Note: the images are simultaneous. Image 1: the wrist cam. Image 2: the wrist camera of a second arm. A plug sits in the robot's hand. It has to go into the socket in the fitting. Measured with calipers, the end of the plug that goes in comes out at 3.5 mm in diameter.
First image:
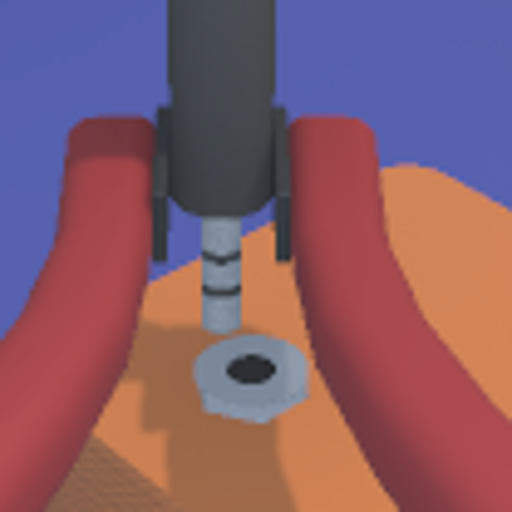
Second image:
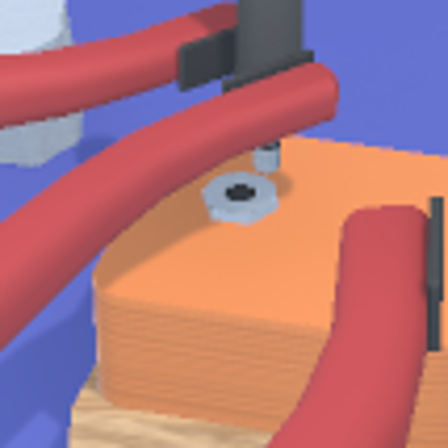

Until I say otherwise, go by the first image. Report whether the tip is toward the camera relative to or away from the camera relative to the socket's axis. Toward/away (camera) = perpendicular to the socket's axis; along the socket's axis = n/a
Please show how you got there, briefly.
The first image: tip at (221, 326), socket at (251, 370)
The second image: tip at (266, 168), socket at (240, 193)
Let g be the gap along the axis, d the offset away from the first image's camera, and s the offset to the right in the first image
s ≈ -2.4 mm
In the first image it looks 3.8 mm out along the axis: 0.8 g + 0.6 d = 3.8
In the second image it looks 3.6 mm across the axis (right is positive): 0.82 d + 0.58 s = 3.6
Solving: g = 0.2 mm, d = 6.1 mm
Answer: Away
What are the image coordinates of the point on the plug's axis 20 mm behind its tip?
(221, 130)
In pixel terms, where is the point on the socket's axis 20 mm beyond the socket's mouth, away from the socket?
(243, 170)
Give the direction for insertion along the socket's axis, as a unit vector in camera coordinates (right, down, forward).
[0.04, 0.90, 0.44]
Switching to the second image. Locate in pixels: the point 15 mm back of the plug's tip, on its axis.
(268, 75)
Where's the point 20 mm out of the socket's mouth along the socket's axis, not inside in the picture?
(238, 64)
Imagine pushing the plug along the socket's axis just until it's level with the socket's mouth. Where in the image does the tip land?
(266, 169)
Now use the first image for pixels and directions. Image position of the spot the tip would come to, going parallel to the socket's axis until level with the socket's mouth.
(221, 328)
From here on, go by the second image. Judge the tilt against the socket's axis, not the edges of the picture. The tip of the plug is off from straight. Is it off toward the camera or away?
away
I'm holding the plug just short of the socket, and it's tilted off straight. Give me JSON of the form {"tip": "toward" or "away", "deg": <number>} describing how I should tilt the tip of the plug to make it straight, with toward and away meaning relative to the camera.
{"tip": "toward", "deg": 2}
